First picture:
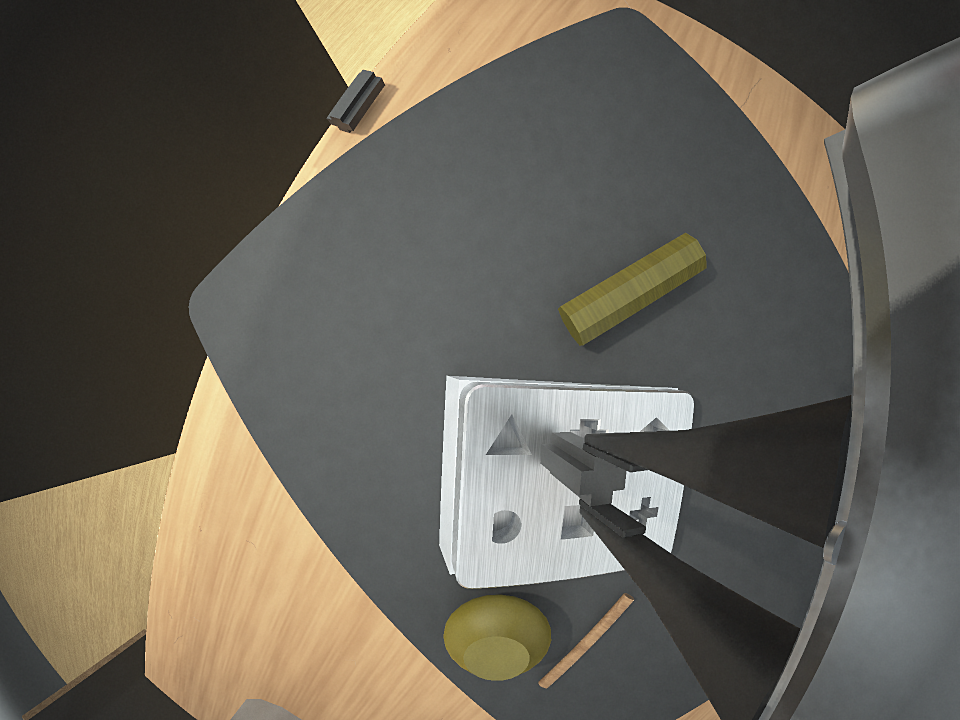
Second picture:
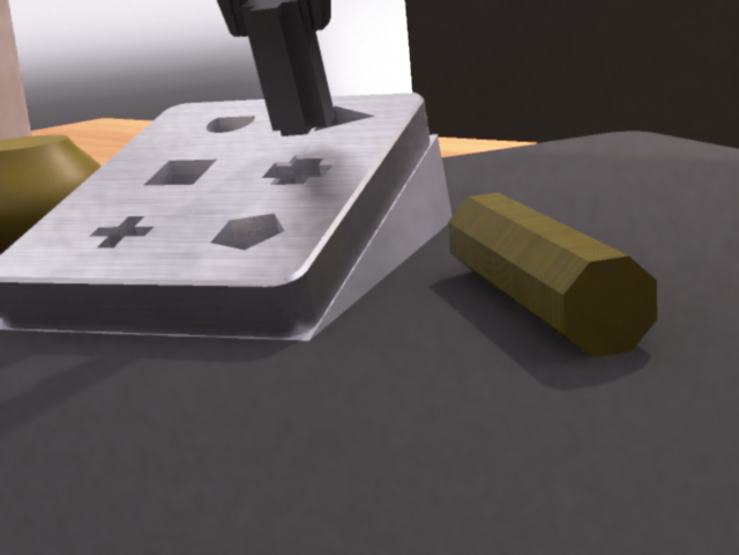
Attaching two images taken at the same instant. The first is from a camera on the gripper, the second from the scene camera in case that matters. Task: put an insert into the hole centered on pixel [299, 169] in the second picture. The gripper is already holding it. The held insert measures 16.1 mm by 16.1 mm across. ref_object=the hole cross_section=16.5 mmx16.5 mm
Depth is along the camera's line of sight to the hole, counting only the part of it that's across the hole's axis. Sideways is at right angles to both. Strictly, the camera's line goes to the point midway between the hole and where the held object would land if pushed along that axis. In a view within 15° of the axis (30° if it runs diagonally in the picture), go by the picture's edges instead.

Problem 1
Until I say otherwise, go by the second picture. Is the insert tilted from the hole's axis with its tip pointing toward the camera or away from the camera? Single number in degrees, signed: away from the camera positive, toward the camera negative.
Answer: -1
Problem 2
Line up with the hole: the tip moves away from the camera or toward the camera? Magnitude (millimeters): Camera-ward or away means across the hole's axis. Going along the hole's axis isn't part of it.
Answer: toward, 15.1 mm
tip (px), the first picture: [560, 452]
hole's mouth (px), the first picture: [588, 440]
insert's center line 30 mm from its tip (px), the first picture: [596, 476]
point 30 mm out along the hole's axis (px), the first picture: [627, 457]
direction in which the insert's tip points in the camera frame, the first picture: [-0.19, -0.04, 0.98]
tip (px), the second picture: [304, 123]
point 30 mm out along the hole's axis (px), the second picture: [274, 62]
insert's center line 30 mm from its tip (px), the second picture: [278, 18]
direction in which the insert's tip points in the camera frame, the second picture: [0.20, 0.85, 0.48]
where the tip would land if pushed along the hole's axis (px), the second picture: [308, 145]
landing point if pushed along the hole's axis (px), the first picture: [554, 448]
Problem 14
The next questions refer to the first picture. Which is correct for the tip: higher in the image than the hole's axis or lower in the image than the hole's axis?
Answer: lower
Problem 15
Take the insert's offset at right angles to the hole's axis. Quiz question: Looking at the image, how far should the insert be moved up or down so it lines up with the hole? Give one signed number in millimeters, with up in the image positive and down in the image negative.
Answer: +9.3 mm
